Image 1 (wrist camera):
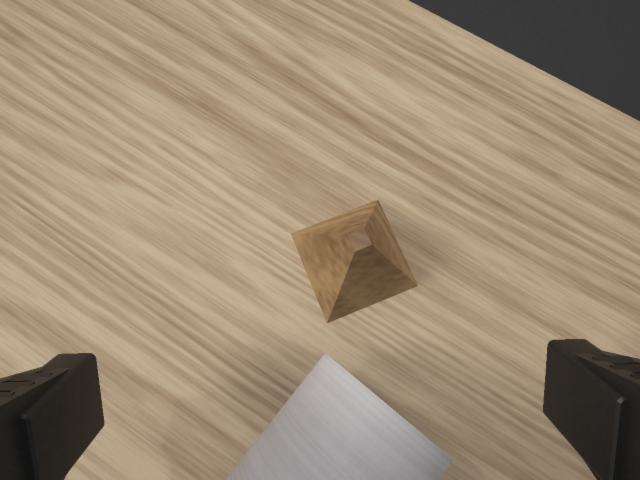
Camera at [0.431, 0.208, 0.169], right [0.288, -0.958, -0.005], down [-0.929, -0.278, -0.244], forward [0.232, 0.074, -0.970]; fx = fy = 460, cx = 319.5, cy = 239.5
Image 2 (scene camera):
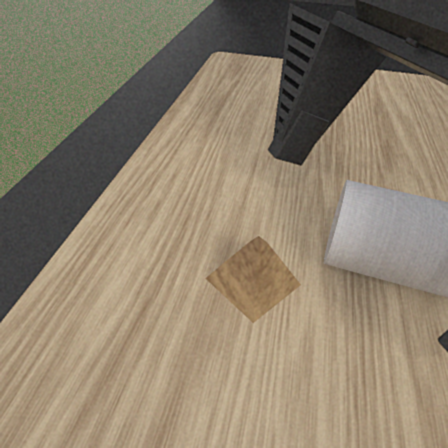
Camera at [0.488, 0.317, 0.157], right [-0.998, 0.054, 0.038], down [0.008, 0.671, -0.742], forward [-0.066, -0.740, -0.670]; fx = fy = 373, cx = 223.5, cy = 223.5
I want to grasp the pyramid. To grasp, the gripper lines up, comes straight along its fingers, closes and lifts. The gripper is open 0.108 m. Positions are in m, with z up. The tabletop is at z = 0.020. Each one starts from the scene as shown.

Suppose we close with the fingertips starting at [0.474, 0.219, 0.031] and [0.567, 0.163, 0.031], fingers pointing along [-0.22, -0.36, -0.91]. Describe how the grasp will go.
A finger hits the pyramid on the way in.

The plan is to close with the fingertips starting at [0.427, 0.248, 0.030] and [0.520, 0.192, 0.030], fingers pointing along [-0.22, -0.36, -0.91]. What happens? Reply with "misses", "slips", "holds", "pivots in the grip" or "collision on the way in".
slips
